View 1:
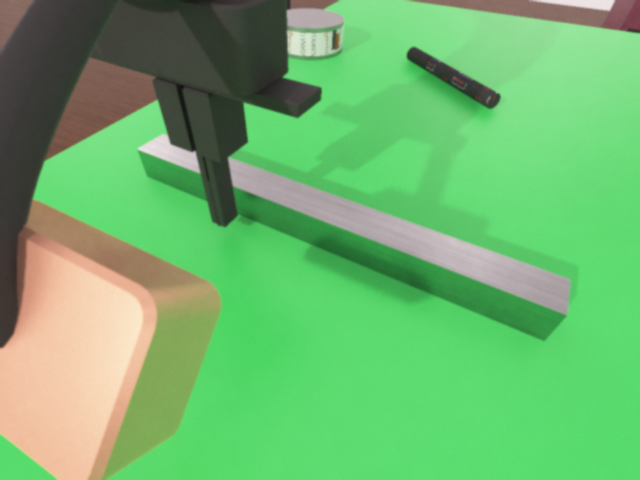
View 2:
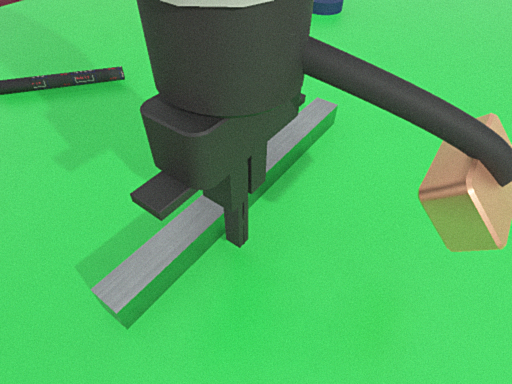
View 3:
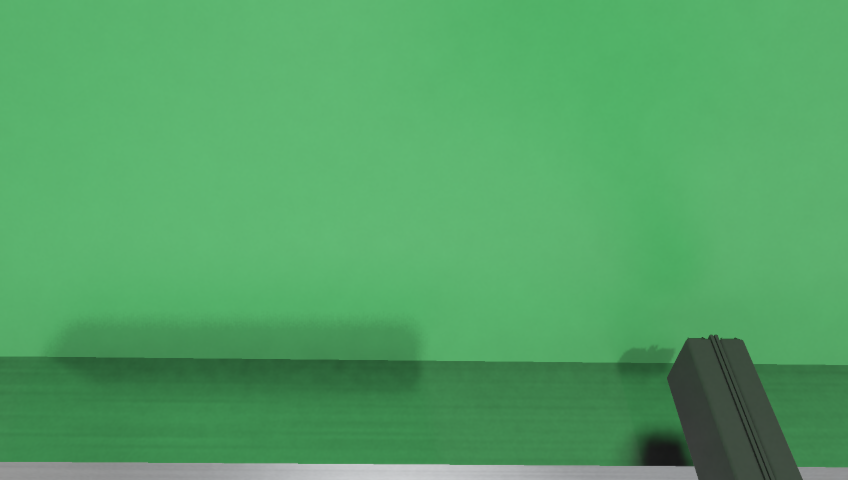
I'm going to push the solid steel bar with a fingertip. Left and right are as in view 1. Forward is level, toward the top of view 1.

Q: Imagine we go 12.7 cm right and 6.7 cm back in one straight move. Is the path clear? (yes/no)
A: yes
